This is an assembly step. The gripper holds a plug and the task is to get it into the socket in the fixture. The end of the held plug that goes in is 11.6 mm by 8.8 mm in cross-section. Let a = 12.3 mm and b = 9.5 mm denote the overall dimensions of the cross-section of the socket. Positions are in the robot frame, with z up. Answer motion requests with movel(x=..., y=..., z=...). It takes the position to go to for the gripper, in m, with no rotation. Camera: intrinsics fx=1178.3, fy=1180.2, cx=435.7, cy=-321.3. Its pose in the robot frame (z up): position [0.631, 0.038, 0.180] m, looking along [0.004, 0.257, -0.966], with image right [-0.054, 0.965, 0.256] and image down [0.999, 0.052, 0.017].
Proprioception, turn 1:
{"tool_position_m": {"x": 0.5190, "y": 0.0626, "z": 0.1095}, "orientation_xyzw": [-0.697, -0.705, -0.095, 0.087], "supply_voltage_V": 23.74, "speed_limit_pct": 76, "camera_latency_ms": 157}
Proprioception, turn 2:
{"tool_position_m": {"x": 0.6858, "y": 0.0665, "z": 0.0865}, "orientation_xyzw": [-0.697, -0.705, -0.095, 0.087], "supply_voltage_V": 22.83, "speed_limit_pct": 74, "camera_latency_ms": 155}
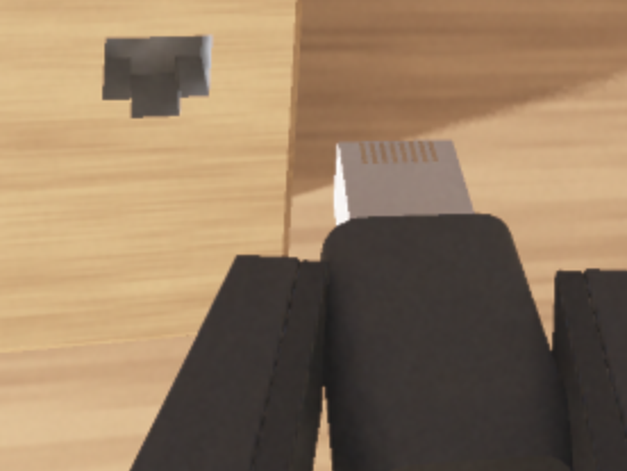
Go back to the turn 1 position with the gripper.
movel(x=0.5190, y=0.0626, z=0.1095)
